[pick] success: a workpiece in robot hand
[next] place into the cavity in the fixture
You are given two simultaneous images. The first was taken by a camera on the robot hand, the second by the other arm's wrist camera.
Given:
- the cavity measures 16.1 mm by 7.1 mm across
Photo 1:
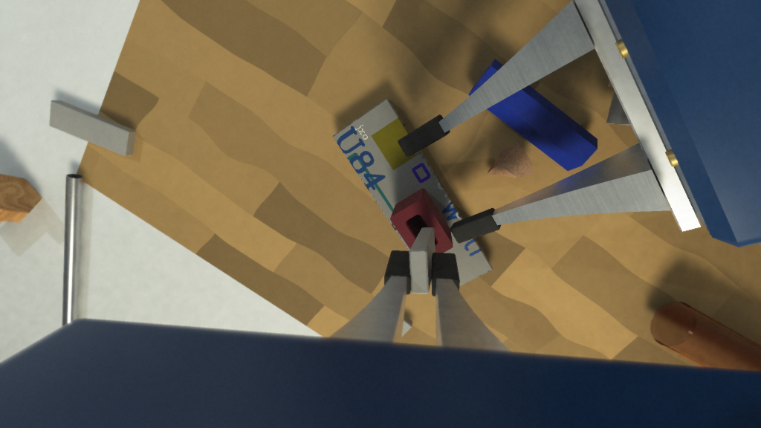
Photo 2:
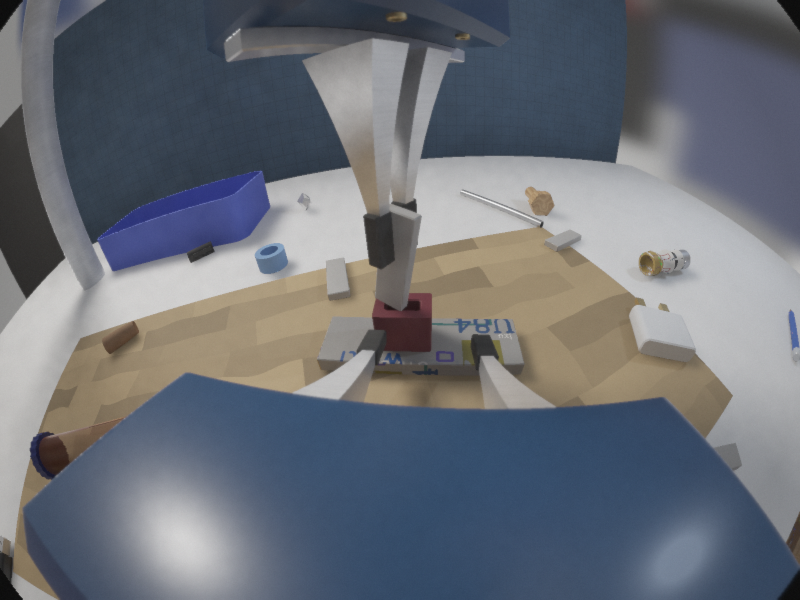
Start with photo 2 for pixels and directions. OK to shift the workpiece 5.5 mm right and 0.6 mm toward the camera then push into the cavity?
No. Swing the workpiece's back end 9° left and 3° away from the camera, pivoting on its leading end. Roll it 29° counterclockwise, as seen from its back end. Then make that move, and push it straight in.
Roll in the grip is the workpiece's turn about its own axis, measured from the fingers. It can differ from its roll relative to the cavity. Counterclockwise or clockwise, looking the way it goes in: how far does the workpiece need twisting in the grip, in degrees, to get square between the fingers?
clockwise, 5 degrees
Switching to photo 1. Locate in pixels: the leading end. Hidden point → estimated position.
(428, 243)
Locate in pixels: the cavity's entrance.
(421, 232)
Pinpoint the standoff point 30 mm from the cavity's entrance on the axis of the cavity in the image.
(419, 259)
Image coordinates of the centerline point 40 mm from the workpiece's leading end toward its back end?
(420, 267)
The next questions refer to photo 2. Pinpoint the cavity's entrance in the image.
(402, 304)
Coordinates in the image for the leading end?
(390, 301)
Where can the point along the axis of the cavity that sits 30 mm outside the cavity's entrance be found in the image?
(399, 247)
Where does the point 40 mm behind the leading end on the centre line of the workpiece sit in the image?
(400, 223)
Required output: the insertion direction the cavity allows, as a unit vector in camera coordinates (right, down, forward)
[0.05, 0.78, 0.62]
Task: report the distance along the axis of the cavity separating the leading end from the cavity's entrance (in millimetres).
1.7 mm
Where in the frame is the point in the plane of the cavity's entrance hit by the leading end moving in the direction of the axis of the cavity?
(391, 304)
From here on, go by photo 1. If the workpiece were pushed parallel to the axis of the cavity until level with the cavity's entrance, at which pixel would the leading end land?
(428, 242)
